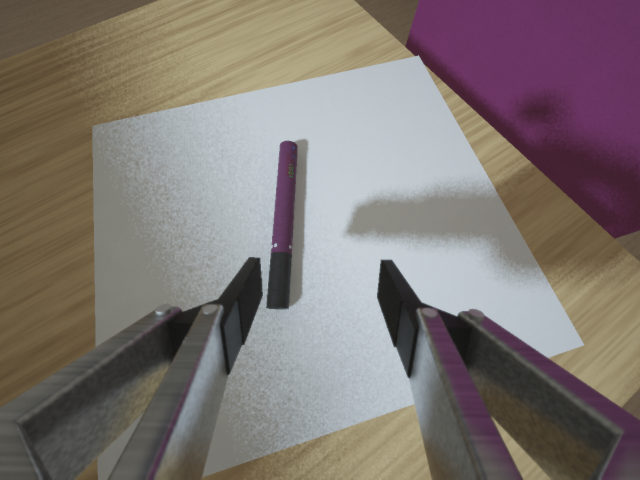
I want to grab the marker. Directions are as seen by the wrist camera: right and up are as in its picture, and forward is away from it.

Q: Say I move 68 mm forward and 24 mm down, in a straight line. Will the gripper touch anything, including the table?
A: Yes
